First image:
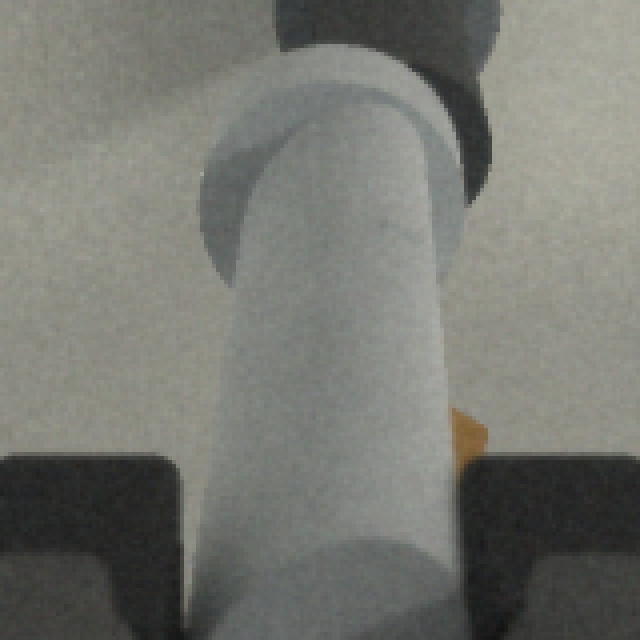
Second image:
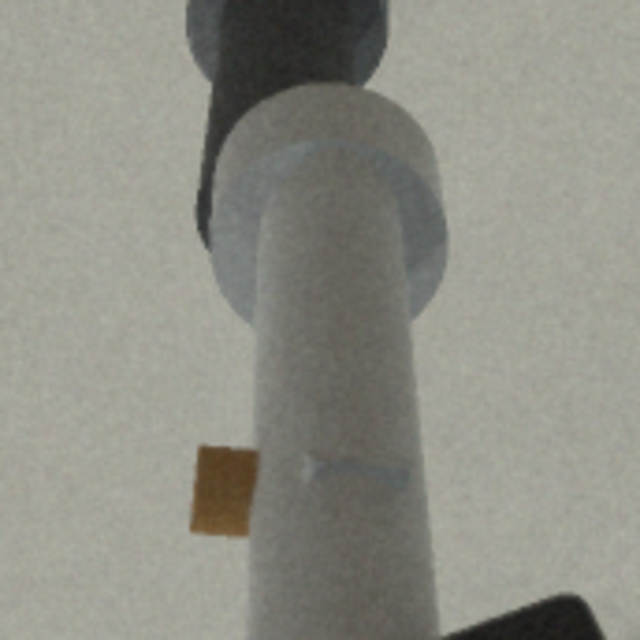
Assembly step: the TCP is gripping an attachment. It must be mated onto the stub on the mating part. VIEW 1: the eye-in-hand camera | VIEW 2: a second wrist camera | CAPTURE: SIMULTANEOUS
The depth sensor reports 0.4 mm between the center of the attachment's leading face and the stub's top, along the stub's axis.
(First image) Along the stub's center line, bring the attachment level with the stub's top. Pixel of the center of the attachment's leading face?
(333, 163)
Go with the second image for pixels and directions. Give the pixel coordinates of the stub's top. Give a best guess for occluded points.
(276, 214)
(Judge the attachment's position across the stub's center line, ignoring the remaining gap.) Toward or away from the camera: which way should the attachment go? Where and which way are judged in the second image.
Away from the camera
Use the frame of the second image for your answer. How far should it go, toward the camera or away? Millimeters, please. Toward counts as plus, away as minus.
-3.1 mm
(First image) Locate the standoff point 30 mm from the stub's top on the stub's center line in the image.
(418, 303)
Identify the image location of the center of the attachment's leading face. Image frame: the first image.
(333, 165)
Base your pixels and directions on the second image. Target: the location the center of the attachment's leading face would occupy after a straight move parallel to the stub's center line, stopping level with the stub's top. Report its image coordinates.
(327, 182)
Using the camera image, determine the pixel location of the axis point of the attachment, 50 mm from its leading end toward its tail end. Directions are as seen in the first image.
(325, 448)
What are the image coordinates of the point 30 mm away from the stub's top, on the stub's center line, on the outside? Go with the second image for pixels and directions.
(264, 421)
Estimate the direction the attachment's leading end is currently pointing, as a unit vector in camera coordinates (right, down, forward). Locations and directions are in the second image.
[-0.02, -0.32, 0.95]
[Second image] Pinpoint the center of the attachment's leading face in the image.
(327, 184)
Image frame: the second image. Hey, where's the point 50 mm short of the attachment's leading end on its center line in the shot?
(339, 579)
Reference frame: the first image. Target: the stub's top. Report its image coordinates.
(402, 151)
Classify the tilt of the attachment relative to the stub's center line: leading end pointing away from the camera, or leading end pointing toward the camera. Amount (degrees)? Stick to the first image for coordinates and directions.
away, 1°
